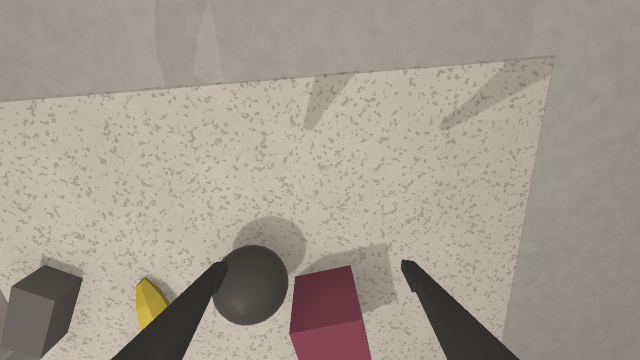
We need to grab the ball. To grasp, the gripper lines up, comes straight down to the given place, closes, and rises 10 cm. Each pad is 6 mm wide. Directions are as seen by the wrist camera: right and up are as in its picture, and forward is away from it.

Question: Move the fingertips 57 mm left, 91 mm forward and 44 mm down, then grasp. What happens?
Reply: It's held firmly, and lifts cleanly.
